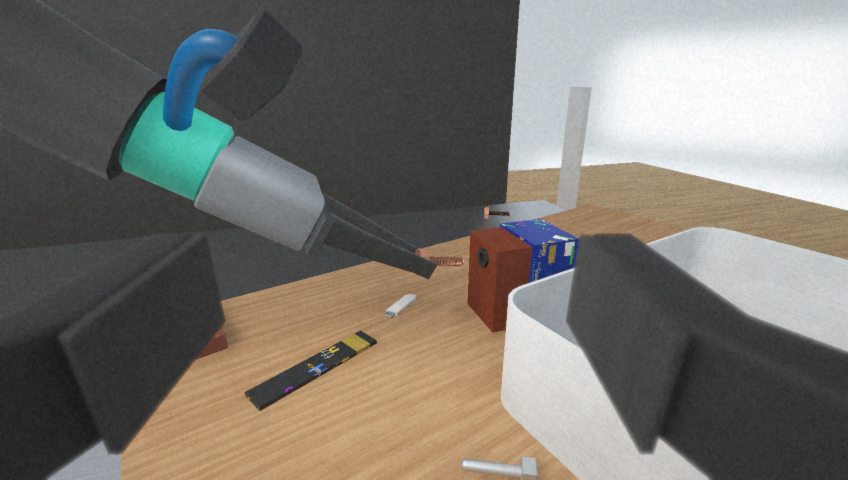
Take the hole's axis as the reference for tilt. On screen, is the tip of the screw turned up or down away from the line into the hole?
down
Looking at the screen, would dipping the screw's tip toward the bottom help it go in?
No
